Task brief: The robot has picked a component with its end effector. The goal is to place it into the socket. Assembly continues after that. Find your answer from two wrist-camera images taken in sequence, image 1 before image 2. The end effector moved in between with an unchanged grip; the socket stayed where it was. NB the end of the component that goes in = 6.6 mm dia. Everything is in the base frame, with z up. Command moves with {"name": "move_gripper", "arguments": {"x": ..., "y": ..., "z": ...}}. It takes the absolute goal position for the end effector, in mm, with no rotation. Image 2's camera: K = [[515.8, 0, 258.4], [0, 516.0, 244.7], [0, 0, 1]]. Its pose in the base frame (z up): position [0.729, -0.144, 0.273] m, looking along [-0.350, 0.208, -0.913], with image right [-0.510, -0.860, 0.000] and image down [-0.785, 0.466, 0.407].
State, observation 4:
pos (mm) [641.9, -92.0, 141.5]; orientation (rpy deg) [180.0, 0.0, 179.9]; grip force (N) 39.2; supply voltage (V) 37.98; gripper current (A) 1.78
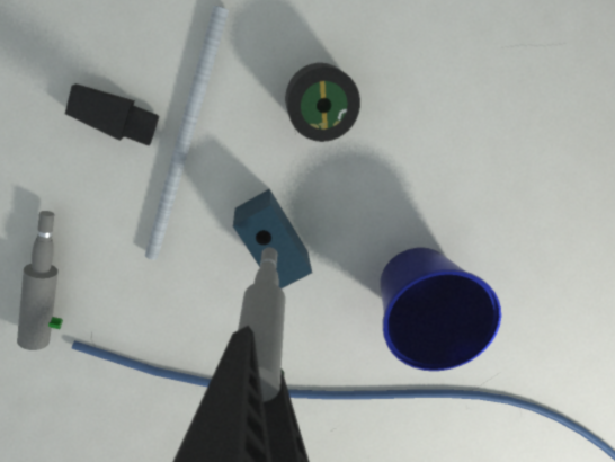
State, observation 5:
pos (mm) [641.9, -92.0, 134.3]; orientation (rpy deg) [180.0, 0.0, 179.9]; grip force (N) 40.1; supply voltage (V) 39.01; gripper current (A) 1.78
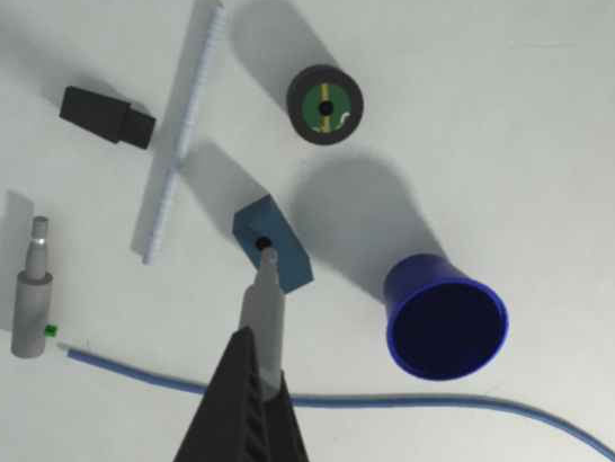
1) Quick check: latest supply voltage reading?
39.01 V
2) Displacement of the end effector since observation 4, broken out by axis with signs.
[0.0, 0.0, -7.2]
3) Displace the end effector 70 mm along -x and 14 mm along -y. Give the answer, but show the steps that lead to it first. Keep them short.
Now at [641.9, -92.0, 134.3]
Move by [-70.0, -14.0, 0.0]
x: 641.9 - 70.0 = 571.9
y: -92.0 - 14.0 = -106.0
z: 134.3 + 0.0 = 134.3
=> {"name": "move_gripper", "arguments": {"x": 571.9, "y": -106.0, "z": 134.3}}
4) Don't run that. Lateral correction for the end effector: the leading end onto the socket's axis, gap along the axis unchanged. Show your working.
Now at [641.9, -92.0, 134.3]
Move by [3.8, 0.7, 0.0]
x: 641.9 + 3.8 = 645.7
y: -92.0 + 0.7 = -91.3
z: 134.3 + 0.0 = 134.3
=> {"name": "move_gripper", "arguments": {"x": 645.7, "y": -91.3, "z": 134.3}}
